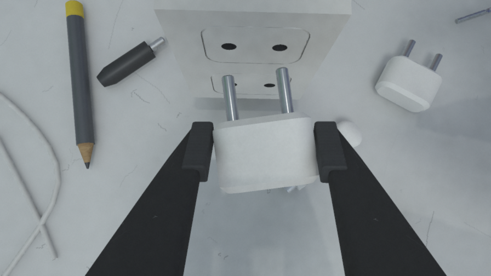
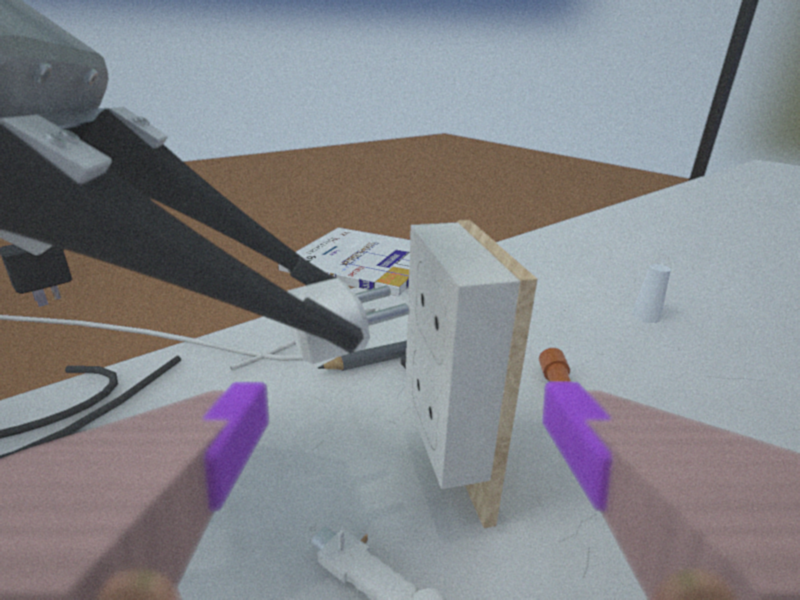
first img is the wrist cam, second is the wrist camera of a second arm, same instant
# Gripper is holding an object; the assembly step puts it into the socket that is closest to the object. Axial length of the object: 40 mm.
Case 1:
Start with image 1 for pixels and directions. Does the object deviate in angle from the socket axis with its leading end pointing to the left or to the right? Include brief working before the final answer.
Leading end at [254, 72]
30 mm back along its center line: [266, 157]
If it were straight, that would be at [253, 157]
The difference has a component of 12.9 px to the right
At about 2.97 px/mm, that's 12.9 / 2.97 = 4.3 mm
Its back end leans asin(4.3 / 30) = 8° that way, so its leading end points to the left
Answer: left

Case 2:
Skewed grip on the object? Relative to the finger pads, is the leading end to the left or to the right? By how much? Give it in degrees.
left, 8°

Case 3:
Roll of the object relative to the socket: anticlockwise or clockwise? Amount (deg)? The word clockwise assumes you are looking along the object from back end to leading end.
anticlockwise, 4°

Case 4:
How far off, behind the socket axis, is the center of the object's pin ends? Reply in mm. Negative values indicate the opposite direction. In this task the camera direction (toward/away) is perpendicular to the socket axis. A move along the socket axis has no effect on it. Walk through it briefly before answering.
Image 1: leading end at [254, 72], socket at [254, 47]
Image 2: leading end at [398, 299], socket at [429, 311]
Let g be the gap along the axis, d the offset away from image 1's camera, and s the offset to the right in image 1
s ≈ 0.2 mm
In image 1 it looks 8.5 mm out along the axis: 0.9 g + 0.43 d = 8.5
In image 2 it looks -5.6 mm across the axis (down is positive): 0.89 d + 0.46 s = -5.6
Solving: g = 12.5 mm, d = -6.4 mm
Answer: -6.4

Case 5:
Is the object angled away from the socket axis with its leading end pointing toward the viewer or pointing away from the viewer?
toward

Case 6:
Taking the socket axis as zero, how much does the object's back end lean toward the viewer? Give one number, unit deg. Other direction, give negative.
-7

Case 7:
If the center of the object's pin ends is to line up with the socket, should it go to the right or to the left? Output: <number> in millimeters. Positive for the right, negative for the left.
-0.2
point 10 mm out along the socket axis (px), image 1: [254, 72]
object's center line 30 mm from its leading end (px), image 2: [320, 320]
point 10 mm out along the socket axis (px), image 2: [404, 313]
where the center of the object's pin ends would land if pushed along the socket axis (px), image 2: [430, 296]
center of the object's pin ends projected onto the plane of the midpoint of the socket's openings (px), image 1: [254, 39]
